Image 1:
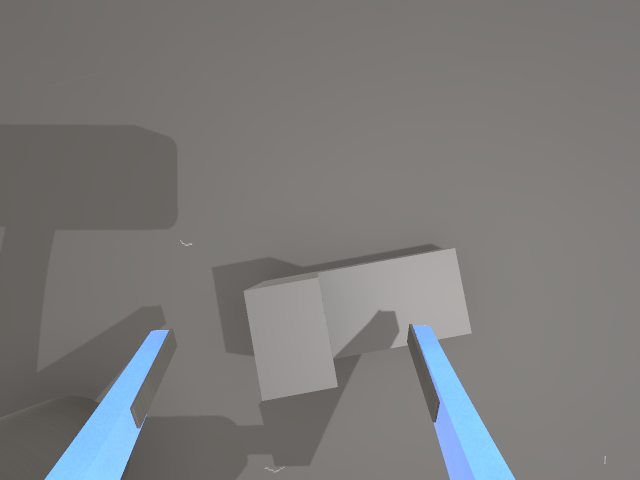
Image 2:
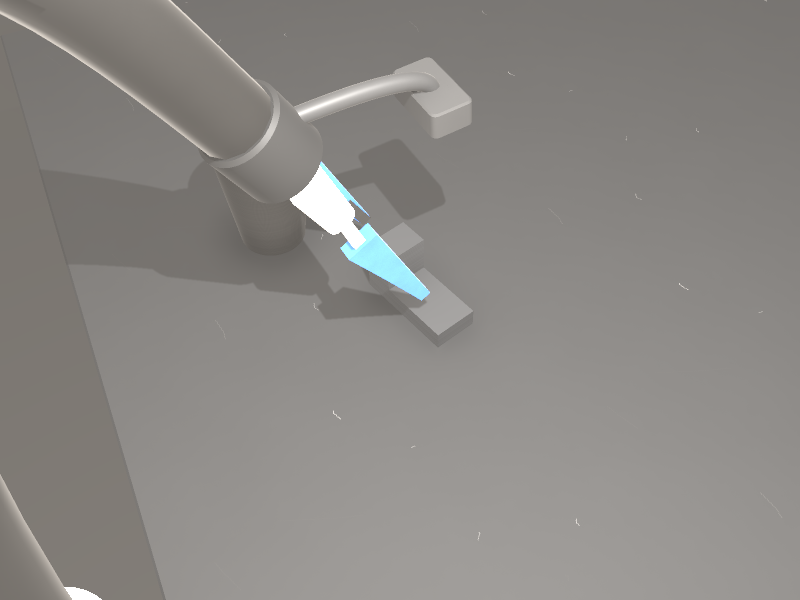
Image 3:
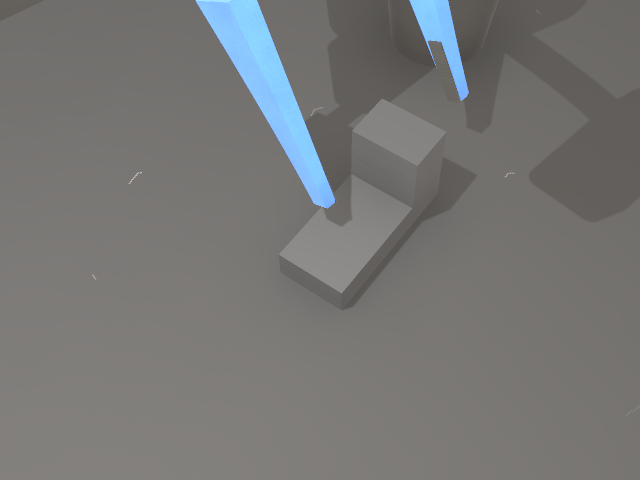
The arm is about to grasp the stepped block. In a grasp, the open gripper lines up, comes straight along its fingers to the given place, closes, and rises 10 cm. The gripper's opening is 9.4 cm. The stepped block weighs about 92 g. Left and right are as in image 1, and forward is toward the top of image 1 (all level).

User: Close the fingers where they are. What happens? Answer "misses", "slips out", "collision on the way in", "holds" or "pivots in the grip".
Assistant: holds
